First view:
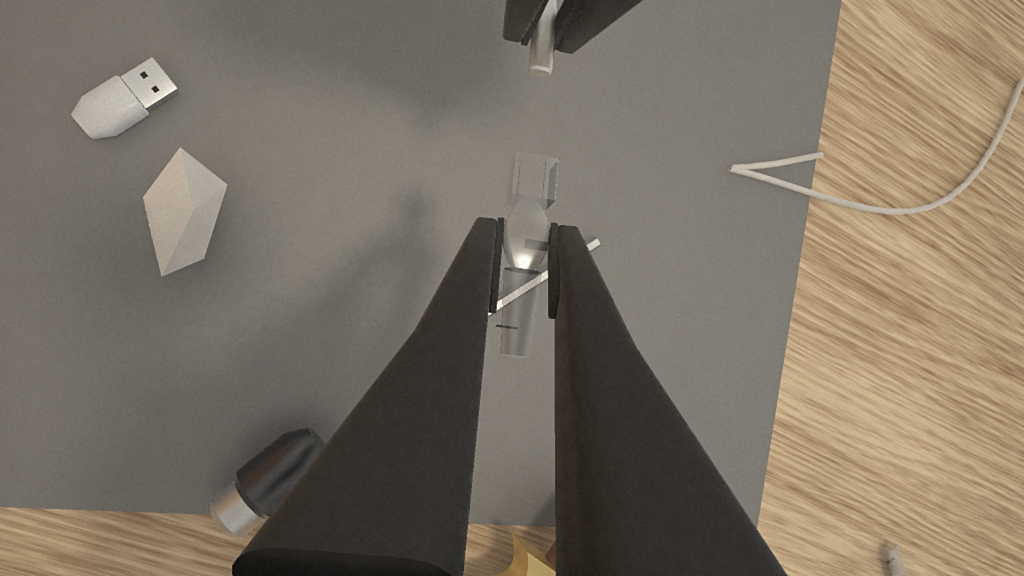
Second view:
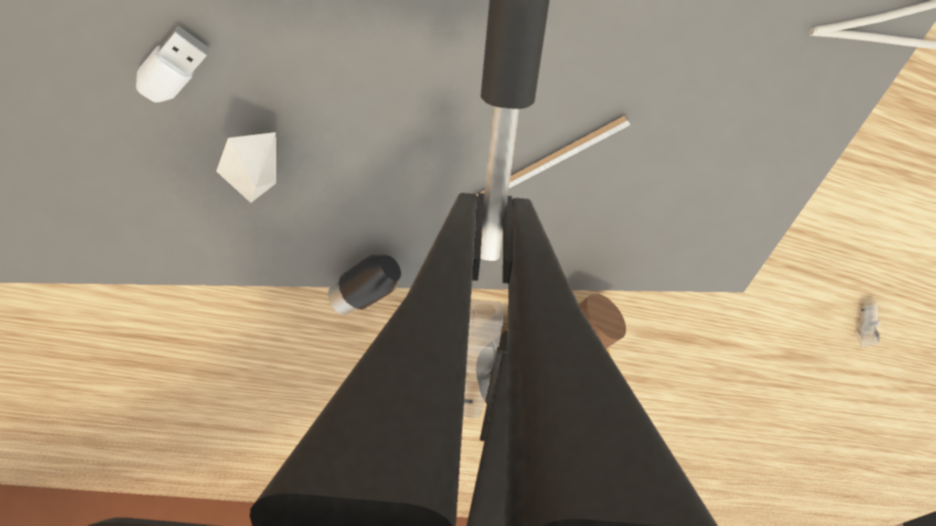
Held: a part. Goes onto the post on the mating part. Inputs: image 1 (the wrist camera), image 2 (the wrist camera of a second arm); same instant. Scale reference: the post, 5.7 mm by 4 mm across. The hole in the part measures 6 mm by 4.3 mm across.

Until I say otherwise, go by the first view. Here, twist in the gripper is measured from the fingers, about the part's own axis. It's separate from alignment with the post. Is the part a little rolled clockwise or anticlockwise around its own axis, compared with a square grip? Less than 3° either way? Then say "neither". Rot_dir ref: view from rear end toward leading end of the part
clockwise

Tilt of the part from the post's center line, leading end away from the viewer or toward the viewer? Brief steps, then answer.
Leading end at (533, 160)
30 mm back along its center line: (521, 285)
If it were straight, that would be at (522, 284)
The difference has a component of 1.0 px away from the viewer
At about 1.08 px/mm, that's 1.0 / 1.08 = 0.9 mm
Its rear end leans asin(0.9 / 30) = 2° that way, so its leading end points toward the viewer
Final answer: toward

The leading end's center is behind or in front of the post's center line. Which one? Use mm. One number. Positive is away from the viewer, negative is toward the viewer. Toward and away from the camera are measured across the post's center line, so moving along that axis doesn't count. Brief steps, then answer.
The first view: leading end at (533, 160), post at (539, 73)
The second view: leading end at (484, 309), post at (488, 257)
Let g be the gap along the axis, d the offset away from the first view's camera, and s the offset to the right in the first view
s ≈ 0.1 mm
In the first view it looks 19.4 mm out along the axis: 0.85 g + 0.52 d = 19.4
In the second view it looks 14.7 mm out along the axis: 0.82 g - 0.56 d + 0.1 s = 14.7
Solving: g = 20.5 mm, d = 3.8 mm
Final answer: 3.8
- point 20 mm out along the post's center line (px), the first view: (533, 151)
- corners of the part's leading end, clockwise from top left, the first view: (516, 149), (559, 157), (549, 170), (507, 162)
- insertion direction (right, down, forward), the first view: [0.08, -0.97, 0.24]
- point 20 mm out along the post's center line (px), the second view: (481, 316)
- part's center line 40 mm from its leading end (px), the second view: (473, 401)
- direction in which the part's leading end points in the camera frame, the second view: [0.08, -0.79, -0.61]
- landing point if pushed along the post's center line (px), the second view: (492, 249)
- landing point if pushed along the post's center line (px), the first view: (539, 81)

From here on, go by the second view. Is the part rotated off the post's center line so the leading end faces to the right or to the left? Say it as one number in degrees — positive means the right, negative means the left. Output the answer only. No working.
0
